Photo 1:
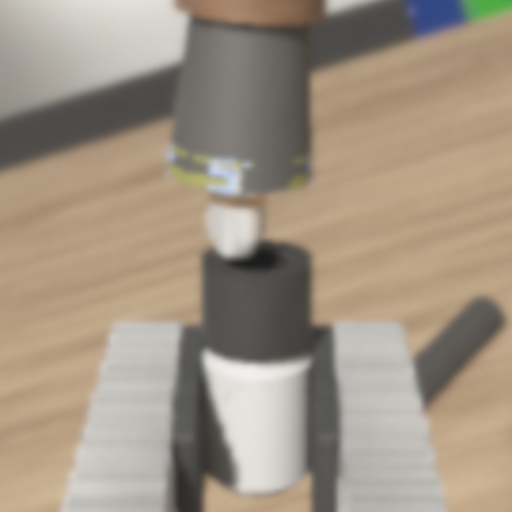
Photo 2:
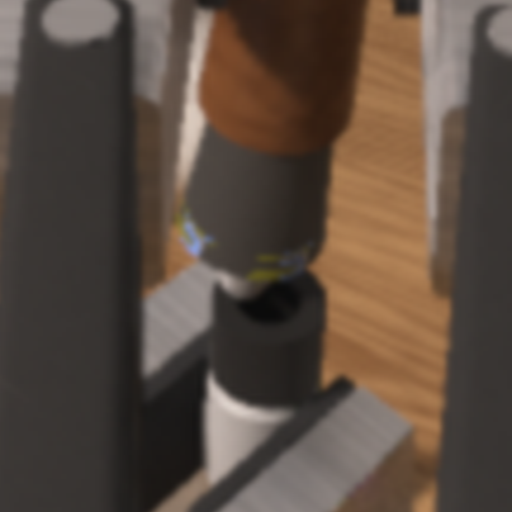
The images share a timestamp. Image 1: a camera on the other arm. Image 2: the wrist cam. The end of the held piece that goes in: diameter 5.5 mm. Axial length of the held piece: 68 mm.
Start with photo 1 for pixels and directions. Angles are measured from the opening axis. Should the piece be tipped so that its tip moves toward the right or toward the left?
Its tip should move toward the right.
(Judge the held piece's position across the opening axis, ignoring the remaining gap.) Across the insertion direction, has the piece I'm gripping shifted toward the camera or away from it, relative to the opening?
It has shifted toward the camera.
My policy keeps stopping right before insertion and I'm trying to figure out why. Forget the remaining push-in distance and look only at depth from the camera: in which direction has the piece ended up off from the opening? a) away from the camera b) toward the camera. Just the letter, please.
b
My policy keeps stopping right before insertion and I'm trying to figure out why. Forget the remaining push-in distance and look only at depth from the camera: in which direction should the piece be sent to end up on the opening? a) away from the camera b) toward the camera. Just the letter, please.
a
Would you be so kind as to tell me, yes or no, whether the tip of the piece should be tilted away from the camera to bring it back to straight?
Yes
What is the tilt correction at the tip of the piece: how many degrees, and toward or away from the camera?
4° away from the camera
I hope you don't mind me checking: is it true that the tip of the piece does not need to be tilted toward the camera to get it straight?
Yes
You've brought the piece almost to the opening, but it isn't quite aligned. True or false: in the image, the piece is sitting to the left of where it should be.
True
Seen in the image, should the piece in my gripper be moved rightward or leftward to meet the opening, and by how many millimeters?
Rightward, 2.1 mm
